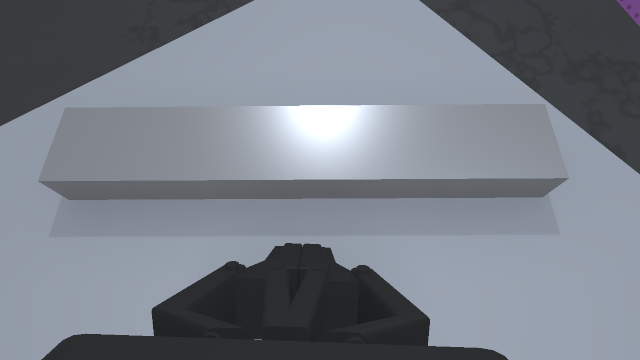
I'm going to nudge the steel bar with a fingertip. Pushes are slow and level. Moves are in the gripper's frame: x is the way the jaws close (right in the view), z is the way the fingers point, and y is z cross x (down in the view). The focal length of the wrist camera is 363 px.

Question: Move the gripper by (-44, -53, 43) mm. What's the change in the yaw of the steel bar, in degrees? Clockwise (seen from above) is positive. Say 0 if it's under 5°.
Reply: 20
